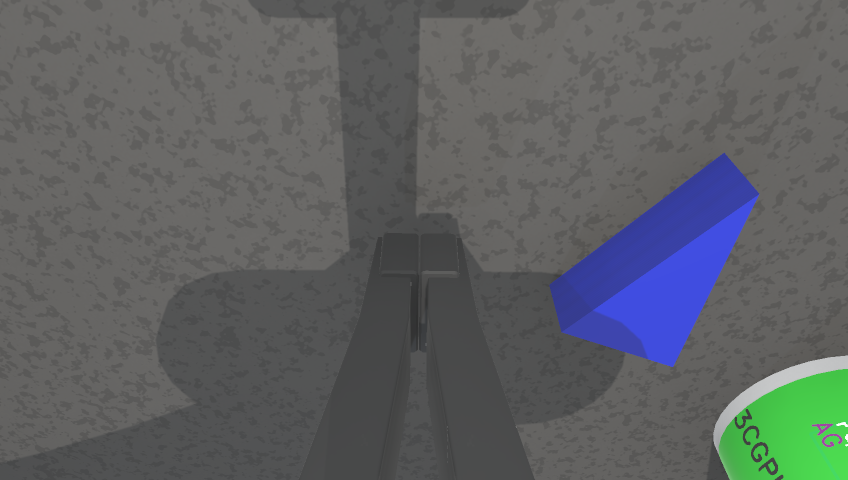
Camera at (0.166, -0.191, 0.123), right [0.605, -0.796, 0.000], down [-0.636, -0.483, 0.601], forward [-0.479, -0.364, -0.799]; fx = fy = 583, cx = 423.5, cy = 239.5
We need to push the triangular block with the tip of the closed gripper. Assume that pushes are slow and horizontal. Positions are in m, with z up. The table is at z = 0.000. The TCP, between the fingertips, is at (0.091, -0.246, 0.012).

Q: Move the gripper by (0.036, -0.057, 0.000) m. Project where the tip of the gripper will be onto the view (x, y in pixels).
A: (683, 291)

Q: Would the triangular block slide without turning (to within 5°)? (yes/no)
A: no
